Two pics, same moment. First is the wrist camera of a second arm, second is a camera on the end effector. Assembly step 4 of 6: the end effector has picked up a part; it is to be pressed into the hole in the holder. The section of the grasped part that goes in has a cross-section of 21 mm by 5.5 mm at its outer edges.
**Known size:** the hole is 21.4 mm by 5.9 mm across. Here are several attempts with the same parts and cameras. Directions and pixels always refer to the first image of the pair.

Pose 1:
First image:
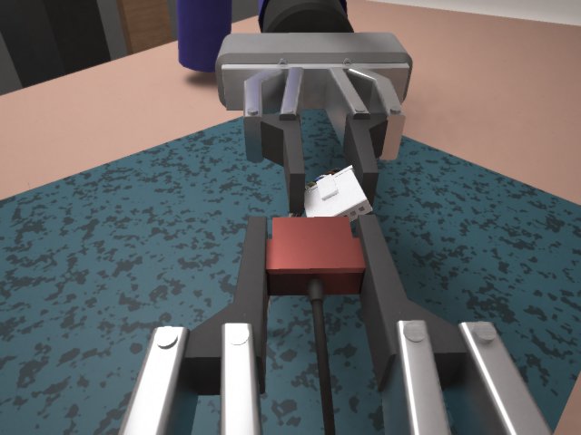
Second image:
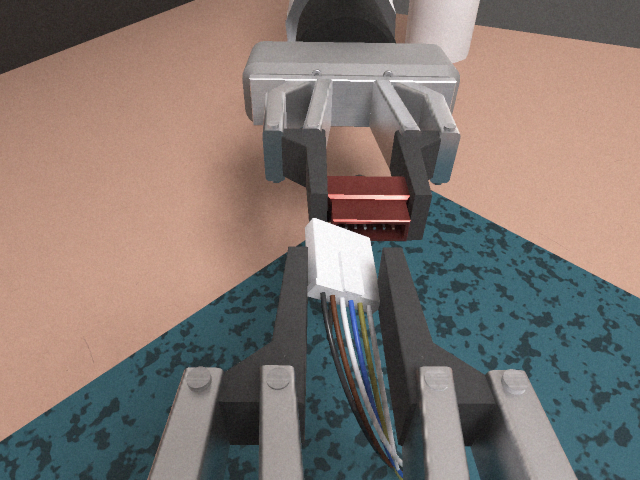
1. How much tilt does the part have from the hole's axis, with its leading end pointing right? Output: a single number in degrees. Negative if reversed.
+5
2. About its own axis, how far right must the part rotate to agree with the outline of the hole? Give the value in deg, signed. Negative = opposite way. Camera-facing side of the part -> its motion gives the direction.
+30
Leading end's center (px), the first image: [341, 219]
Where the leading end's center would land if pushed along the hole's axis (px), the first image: [341, 223]

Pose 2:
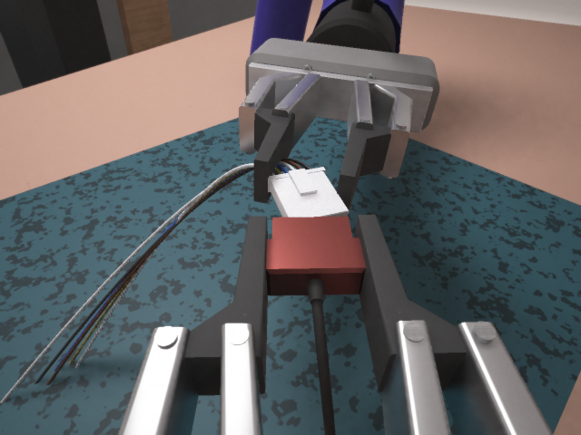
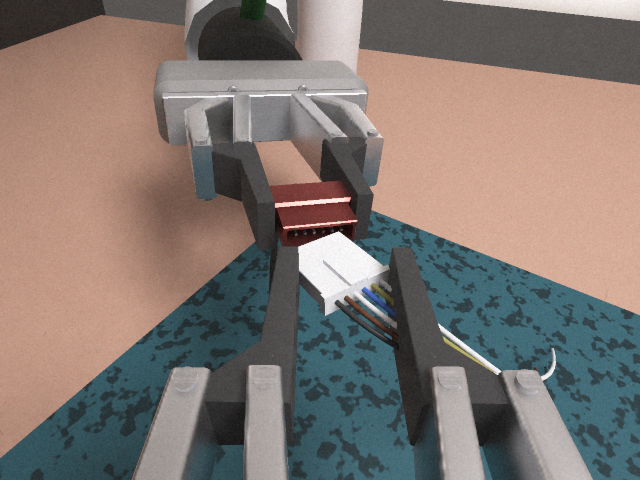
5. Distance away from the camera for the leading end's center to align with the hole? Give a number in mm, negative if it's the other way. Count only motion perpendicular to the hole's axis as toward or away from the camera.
-2
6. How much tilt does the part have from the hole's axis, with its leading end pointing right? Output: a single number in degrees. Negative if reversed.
+18
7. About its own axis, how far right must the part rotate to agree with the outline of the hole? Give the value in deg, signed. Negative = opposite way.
-3
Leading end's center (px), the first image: [320, 222]
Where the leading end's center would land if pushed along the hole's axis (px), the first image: [321, 230]

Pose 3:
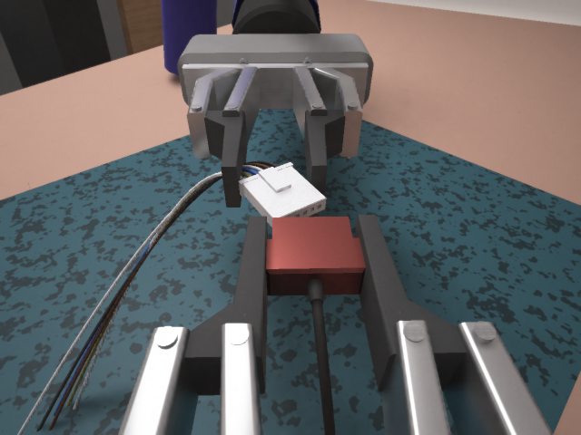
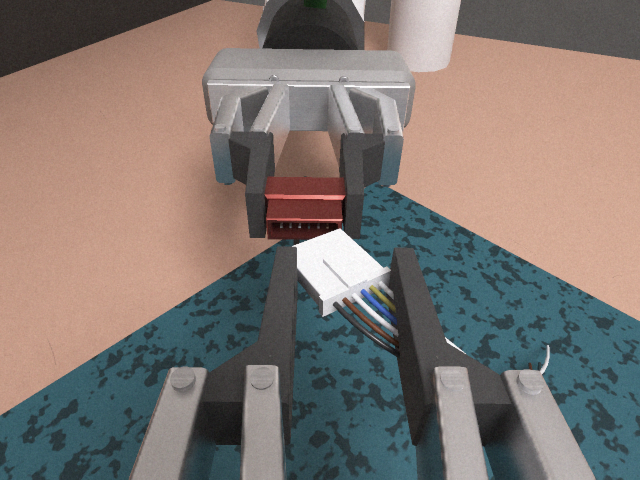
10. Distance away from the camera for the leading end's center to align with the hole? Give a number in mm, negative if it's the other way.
-1
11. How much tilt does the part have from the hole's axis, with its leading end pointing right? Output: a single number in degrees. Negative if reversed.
+31
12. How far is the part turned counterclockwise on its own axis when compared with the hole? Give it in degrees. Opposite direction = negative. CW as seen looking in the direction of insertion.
0
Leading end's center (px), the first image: [301, 214]
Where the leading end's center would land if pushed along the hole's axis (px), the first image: [302, 227]

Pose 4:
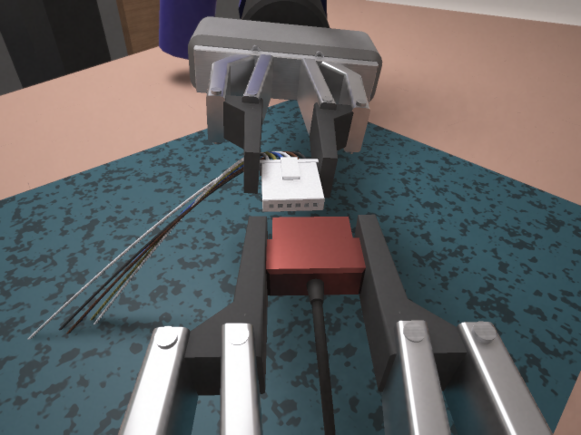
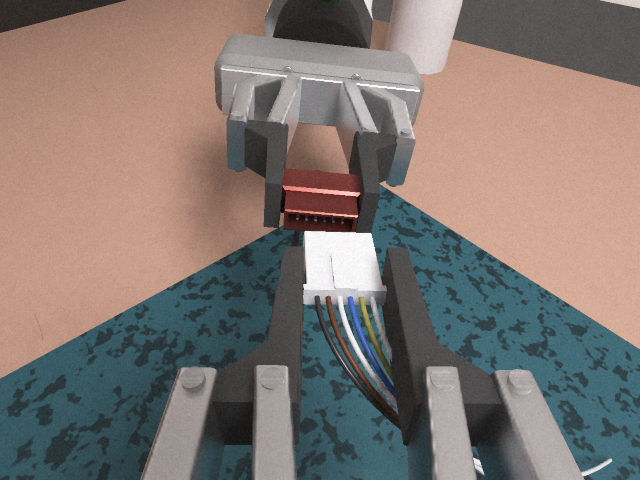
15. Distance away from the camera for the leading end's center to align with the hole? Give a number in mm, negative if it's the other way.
+2
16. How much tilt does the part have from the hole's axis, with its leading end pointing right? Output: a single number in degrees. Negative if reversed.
+3
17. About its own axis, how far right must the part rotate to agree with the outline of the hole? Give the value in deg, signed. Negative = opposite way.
-1
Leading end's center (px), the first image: [293, 205]
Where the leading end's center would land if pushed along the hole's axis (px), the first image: [294, 222]

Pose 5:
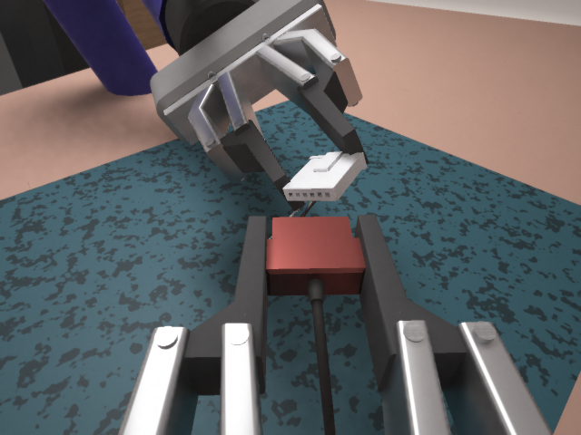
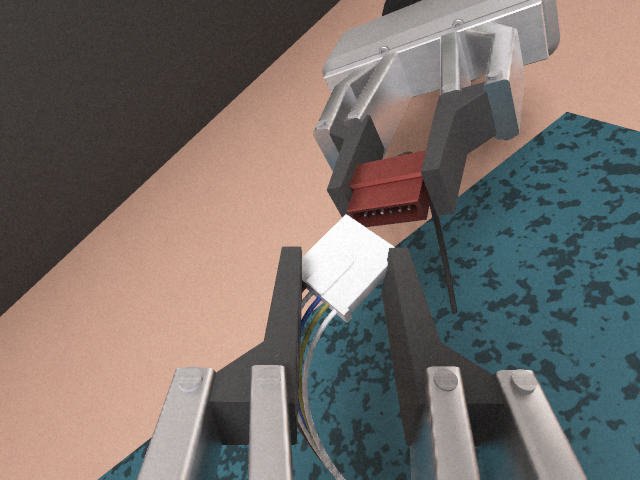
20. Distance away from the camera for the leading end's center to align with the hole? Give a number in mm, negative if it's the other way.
+3
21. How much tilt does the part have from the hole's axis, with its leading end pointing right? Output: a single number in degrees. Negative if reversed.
-31
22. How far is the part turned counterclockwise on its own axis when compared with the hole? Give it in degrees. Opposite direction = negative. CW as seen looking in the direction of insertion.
-22
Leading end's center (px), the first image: [308, 194]
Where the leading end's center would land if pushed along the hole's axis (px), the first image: [310, 218]
